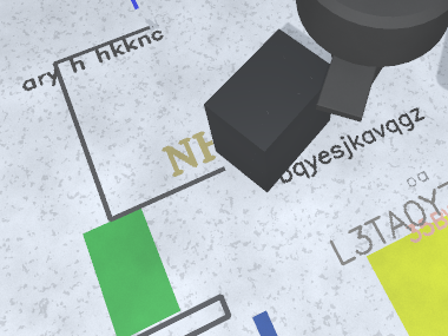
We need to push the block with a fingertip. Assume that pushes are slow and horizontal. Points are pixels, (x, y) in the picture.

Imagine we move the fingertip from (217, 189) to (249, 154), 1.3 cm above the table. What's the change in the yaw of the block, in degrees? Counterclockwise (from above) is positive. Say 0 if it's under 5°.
0
